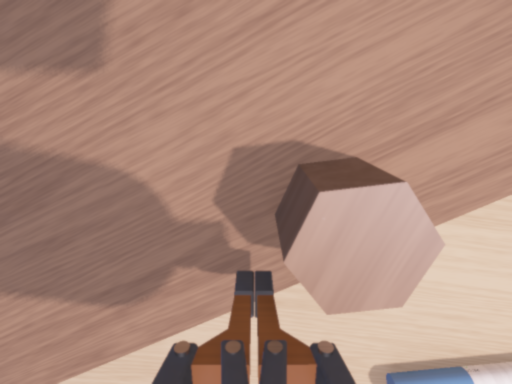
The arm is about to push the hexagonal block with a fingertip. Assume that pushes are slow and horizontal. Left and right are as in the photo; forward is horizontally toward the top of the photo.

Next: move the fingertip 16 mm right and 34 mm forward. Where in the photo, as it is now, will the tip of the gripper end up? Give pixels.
(291, 211)

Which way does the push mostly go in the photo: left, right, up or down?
up

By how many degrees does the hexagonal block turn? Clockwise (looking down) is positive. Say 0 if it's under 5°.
26

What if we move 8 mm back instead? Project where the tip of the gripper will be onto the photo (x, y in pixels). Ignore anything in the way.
(254, 298)

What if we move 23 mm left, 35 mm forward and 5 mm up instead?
(196, 213)

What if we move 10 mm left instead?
(232, 282)

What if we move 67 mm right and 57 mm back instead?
(385, 377)

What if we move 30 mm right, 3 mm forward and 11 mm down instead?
(316, 262)
